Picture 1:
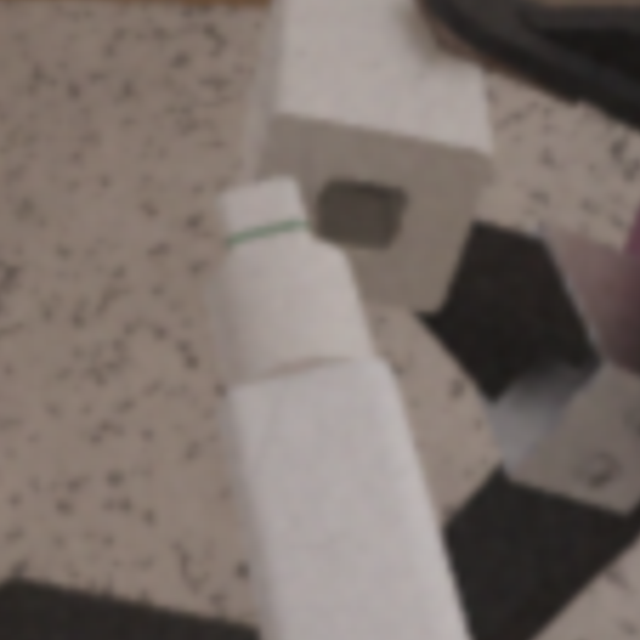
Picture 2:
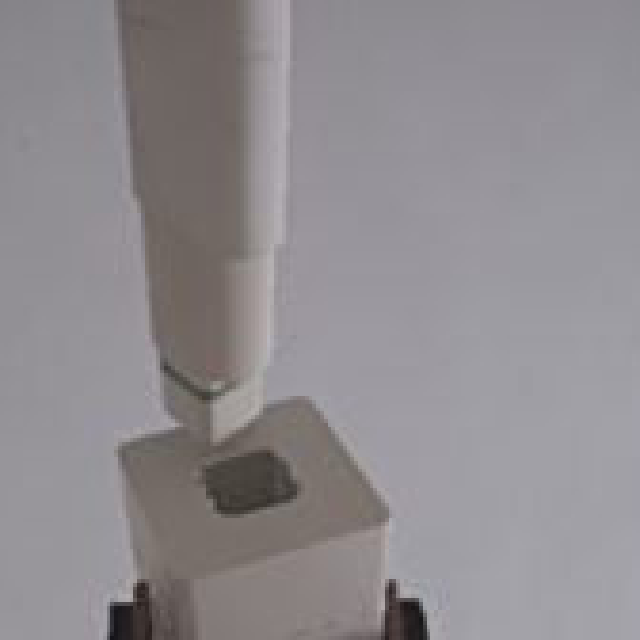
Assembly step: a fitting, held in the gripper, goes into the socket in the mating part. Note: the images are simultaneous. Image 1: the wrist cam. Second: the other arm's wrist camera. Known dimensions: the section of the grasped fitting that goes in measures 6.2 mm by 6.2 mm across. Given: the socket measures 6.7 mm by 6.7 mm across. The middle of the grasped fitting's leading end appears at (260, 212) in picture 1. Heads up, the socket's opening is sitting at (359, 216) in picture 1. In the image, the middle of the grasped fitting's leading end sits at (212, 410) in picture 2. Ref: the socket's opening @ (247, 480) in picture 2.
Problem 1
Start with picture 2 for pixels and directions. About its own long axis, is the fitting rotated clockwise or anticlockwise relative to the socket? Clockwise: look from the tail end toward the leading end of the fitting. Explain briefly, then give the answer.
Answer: Across its leading end, its midline runs from (183, 429) to (240, 391)
Matched to the socket, that would run from (175, 420) to (248, 400)
So it's rolled about 22° anticlockwise
Final answer: Anticlockwise

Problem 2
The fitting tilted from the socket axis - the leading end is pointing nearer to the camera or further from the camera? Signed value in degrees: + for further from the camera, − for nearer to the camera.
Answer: +11

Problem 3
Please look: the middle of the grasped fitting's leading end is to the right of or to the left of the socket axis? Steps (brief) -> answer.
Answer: Leading end at (212, 410), socket at (247, 480)
Gap along the axis ≈ 1.5 mm
Pushed straight in, it lands at (213, 424)
Its miss has a component of 30.4 px to the left
Scale that way ≈ 12.59 px/mm
Offset = 30.4 / 12.59 = 2.4 mm
Final answer: Left

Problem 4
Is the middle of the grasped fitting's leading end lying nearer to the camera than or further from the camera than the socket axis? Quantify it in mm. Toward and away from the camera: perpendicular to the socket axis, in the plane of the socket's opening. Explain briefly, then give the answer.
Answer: Picture 2: leading end at (212, 410), socket at (247, 480)
Picture 1: leading end at (260, 212), socket at (359, 216)
Let g be the gap along the axis, d the offset away from picture 2's camera, and s the offset to the right in picture 2
s ≈ -2.4 mm
In picture 2 it looks 5.9 mm out along the axis: 0.75 g + 0.66 d + 0.01 s = 5.9
In picture 1 it looks -0.5 mm out along the axis: 0.6 g - 0.41 d - 0.69 s = -0.5
Solving: g = 1.4 mm, d = 7.4 mm
Final answer: 7.4 mm further

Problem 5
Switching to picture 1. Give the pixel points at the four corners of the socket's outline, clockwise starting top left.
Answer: (326, 176), (411, 191), (390, 256), (308, 241)

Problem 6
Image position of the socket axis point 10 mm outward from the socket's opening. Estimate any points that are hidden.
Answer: (359, 295)

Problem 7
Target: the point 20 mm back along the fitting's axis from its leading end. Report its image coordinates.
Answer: (304, 390)

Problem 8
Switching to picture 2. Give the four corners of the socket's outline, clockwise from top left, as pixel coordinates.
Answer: (193, 466), (272, 444), (304, 495), (221, 518)

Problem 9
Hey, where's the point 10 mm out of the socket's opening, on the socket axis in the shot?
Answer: (241, 375)

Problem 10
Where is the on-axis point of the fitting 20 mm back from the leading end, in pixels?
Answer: (206, 217)

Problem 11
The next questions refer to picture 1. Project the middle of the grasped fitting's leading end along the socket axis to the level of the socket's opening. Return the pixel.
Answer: (261, 201)

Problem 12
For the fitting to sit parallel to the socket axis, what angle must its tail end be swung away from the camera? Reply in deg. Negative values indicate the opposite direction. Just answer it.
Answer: -3

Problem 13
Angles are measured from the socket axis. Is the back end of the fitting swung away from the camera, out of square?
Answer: Yes
